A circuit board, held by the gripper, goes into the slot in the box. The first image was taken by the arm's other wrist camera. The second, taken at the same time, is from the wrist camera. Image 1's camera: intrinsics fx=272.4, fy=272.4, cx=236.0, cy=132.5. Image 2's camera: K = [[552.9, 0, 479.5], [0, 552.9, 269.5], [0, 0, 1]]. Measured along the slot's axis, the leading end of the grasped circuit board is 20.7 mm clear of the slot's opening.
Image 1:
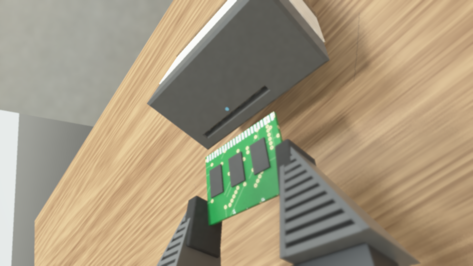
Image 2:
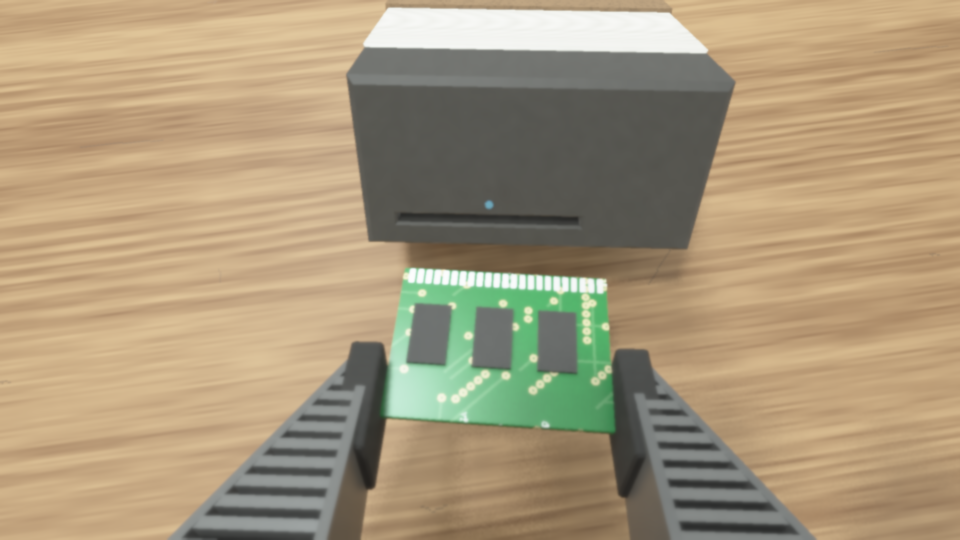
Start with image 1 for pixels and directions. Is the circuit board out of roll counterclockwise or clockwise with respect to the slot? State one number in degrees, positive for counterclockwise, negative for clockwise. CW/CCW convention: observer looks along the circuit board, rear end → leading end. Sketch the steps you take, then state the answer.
Across its leading end, its midline runs from (206, 157) to (273, 112)
Matched to the slot, that would run from (206, 157) to (273, 112)
So it's rolled about 0°
Answer: 0

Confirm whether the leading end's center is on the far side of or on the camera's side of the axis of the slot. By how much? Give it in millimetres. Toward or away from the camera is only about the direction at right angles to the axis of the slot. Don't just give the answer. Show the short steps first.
Image 1: leading end at (237, 136), slot at (233, 114)
Image 2: leading end at (504, 274), slot at (488, 220)
Let g be the gap along the axis, d the offset away from image 1's camera, and s the offset to the right in image 1
s ≈ 4.1 mm
In image 1 it looks 10.4 mm out along the axis: 0.59 g + 0.81 d - 0.02 s = 10.4
In image 2 it looks 4.1 mm across the axis (right is positive): -0.82 d + 0.58 s = 4.1
Solving: g = 20.6 mm, d = -2.1 mm
Answer: Camera's side, 2.1 mm

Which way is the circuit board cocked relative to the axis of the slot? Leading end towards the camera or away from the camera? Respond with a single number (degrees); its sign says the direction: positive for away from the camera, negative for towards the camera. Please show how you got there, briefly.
If it were straight, the circuit board would be seen about 41° from end-on
It's seen about 56° from end-on
Its rear end leans 56 - 41 = 15° away from the camera, so its leading end points towards the camera
Answer: -15

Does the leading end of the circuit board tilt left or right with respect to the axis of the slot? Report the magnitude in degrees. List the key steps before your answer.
Leading end at (237, 136)
30 mm back along its center line: (244, 195)
If it were straight, that would be at (228, 184)
The difference has a component of 18.8 px right
At about 2.42 px/mm, that's 18.8 / 2.42 = 7.8 mm
Its rear end leans asin(7.8 / 30) = 15° that way, so its leading end points left
Answer: Left, 15 degrees
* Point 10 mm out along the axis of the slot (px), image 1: (231, 125)
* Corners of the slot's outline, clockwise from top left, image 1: (203, 134), (265, 86), (268, 90), (207, 137)
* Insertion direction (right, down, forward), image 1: [0.12, -0.63, 0.77]
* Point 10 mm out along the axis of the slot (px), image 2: (488, 241)
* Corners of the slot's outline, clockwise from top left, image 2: (396, 213), (581, 218), (580, 227), (397, 222)
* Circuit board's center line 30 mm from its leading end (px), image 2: (497, 396)
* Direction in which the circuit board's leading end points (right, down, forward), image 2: [0.07, -0.84, 0.54]
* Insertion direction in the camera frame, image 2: [0.03, -0.60, 0.80]
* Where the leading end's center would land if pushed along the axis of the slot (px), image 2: (504, 227)
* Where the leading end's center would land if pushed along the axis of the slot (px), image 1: (241, 112)
